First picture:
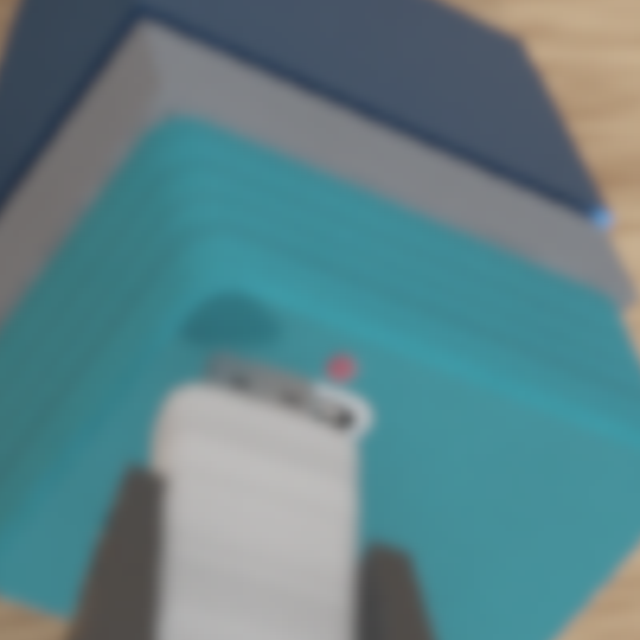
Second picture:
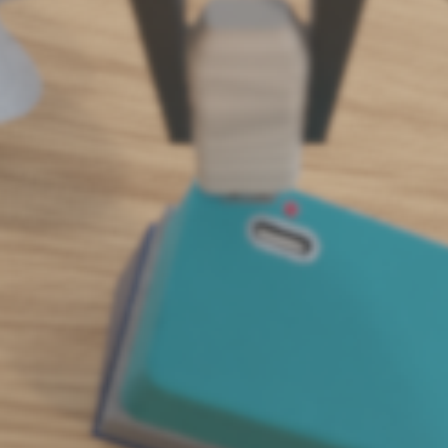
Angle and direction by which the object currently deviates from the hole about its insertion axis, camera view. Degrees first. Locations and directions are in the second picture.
15° counterclockwise
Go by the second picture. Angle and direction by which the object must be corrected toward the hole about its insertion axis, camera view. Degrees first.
15° clockwise
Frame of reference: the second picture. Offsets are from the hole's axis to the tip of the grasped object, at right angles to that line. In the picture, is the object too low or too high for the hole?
It's too high in the picture.
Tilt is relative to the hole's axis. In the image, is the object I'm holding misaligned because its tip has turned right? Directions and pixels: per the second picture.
Yes
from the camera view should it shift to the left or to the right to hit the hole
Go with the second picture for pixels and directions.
to the right
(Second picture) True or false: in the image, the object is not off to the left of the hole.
False
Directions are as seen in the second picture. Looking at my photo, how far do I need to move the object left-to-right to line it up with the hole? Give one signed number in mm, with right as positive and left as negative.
+6 mm
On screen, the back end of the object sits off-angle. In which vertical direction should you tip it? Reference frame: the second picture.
Down
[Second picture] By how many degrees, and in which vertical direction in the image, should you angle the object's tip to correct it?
3° up
